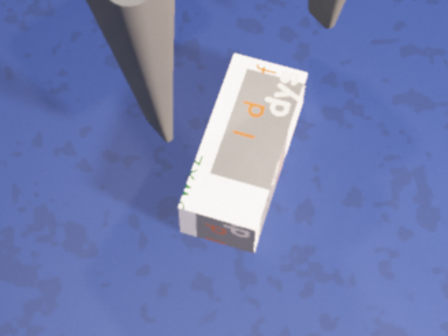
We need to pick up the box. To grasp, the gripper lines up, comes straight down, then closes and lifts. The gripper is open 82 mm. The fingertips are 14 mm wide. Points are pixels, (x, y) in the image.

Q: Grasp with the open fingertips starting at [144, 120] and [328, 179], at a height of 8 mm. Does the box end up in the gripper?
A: Yes
